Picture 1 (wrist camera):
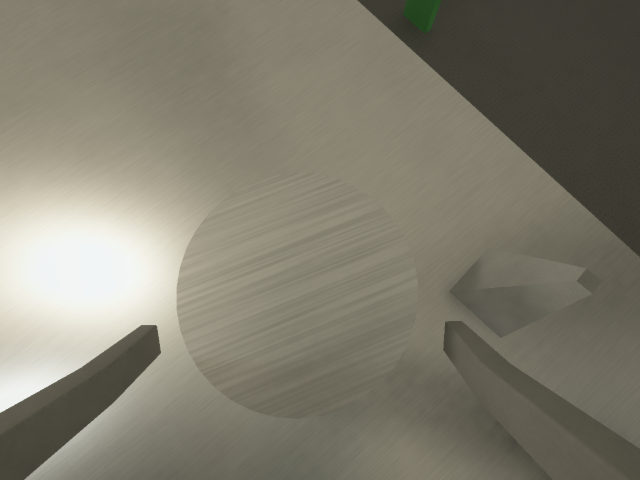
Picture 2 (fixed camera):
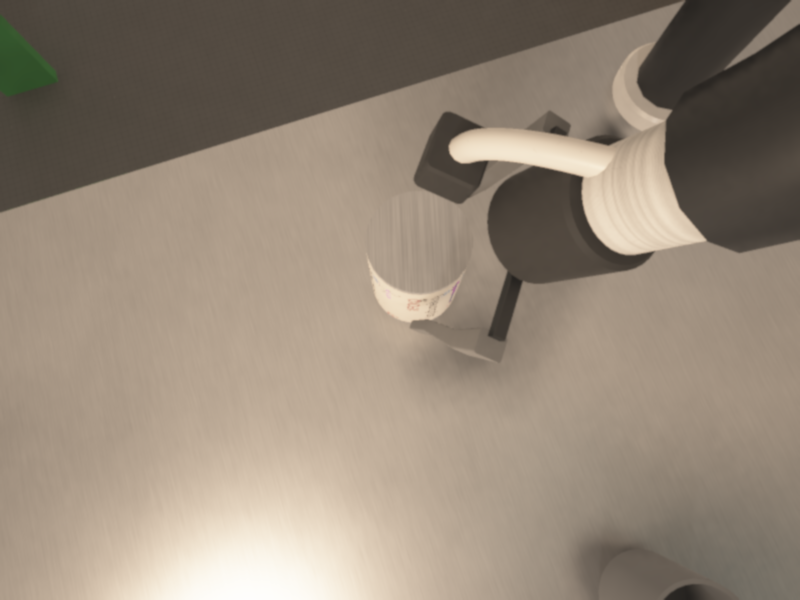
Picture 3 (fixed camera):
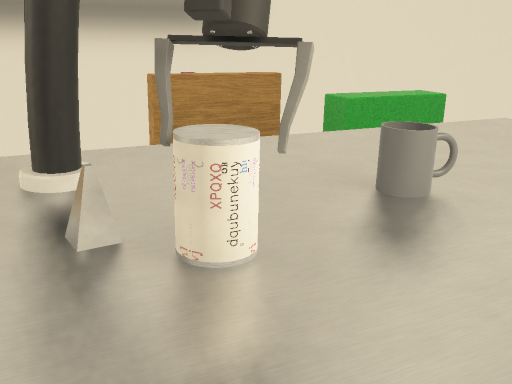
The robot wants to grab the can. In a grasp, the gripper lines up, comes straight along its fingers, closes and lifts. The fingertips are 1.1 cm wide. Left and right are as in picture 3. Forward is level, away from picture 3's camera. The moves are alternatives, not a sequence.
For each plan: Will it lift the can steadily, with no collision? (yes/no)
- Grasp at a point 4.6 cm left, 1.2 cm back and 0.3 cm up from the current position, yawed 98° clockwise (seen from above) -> no
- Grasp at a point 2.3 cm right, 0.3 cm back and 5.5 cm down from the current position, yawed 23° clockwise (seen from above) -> no
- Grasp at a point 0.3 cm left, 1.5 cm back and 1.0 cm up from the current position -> yes
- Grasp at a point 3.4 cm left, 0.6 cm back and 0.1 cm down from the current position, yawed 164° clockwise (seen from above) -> no
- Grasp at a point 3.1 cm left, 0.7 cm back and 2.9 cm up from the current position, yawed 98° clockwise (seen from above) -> no
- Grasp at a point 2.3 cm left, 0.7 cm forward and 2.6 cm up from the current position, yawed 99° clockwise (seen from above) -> no
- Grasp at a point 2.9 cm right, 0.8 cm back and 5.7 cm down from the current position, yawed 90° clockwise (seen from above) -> no
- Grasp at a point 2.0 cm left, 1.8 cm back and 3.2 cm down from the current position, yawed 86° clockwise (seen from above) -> yes
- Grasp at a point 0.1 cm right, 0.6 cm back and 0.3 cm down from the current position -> yes
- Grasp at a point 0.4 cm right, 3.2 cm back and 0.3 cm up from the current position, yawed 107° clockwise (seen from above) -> yes
